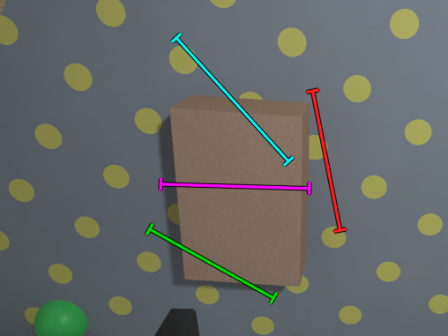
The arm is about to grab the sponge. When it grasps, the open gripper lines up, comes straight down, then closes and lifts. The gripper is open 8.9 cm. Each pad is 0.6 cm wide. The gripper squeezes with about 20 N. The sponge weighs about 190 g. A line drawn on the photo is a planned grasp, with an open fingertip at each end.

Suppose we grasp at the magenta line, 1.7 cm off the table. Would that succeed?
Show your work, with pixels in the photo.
Open fingertips: [160, 184] and [309, 188]
Way in: clear.
The fingers overlap it by 1.4 cm from their tips.
Width at the pads: 7.0 cm
Once gripped, the pads press on it head-on.
Weight: about 190 g
Center of mass: [246, 192], 0.5 cm horizontally from the middle of where it's gripped
The pads can hold that.
Answer: Yes
